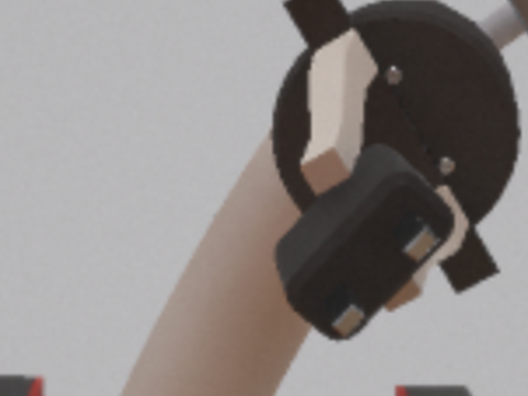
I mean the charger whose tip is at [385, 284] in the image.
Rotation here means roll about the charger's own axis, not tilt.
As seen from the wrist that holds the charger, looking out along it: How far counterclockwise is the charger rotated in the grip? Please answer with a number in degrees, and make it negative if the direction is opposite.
-16
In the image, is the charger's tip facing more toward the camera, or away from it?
toward
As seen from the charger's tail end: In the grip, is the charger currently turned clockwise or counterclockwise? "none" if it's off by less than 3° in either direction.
clockwise
